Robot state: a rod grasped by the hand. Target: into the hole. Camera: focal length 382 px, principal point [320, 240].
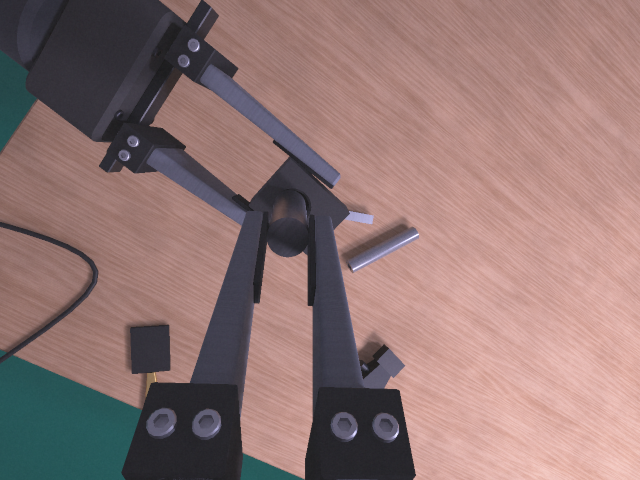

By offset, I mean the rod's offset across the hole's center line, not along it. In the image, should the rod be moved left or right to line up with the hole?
Right
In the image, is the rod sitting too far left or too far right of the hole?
Left
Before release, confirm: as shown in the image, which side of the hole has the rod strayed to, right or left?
Left
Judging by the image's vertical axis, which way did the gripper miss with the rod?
Up
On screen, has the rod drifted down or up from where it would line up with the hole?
Up
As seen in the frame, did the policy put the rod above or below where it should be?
Above
